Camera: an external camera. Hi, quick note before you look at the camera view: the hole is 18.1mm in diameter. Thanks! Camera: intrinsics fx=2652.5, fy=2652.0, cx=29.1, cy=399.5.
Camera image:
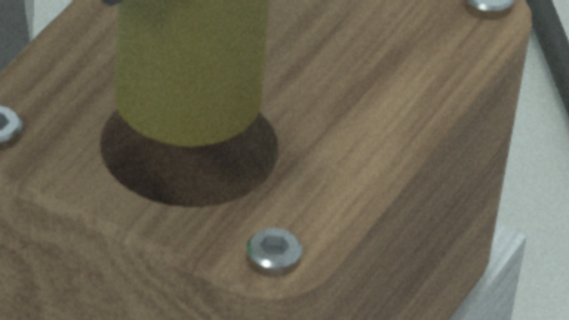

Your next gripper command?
It's lined up and straight, so slide it straight in.
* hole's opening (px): [189, 145]
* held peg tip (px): [187, 103]
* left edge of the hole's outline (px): [99, 140]
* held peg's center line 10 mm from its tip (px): [191, 26]
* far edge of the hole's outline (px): [192, 86]
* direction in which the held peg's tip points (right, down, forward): [0.00, 0.67, 0.74]
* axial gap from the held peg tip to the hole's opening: 4.9 mm
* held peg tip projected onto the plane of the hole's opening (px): [185, 140]
